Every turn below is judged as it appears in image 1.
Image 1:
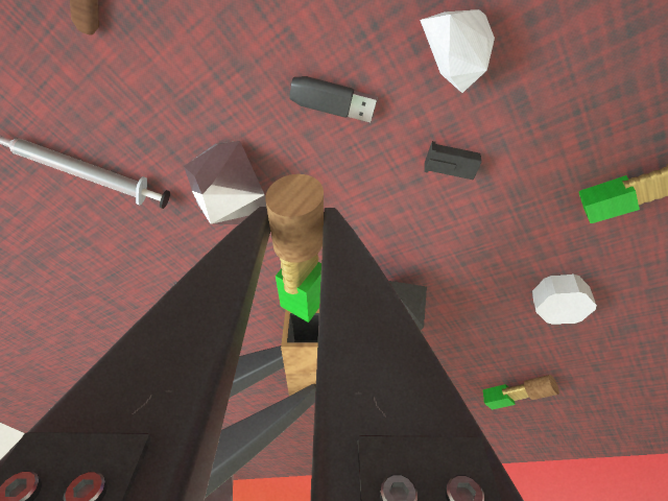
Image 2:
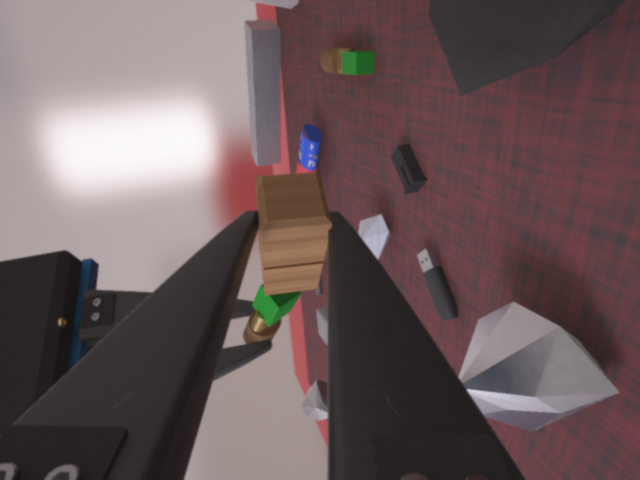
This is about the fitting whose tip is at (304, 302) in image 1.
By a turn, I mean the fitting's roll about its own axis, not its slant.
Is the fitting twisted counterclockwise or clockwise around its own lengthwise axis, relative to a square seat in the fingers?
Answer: Clockwise
